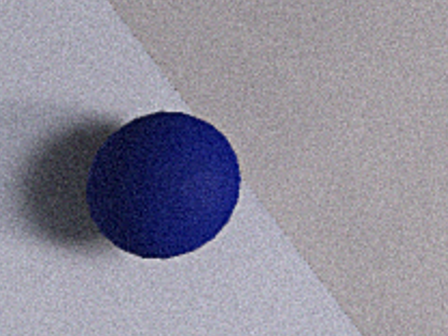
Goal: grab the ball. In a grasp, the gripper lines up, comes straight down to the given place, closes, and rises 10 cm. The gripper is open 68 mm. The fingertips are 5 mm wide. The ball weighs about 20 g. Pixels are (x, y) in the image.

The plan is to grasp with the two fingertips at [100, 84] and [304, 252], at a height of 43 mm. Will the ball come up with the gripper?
No
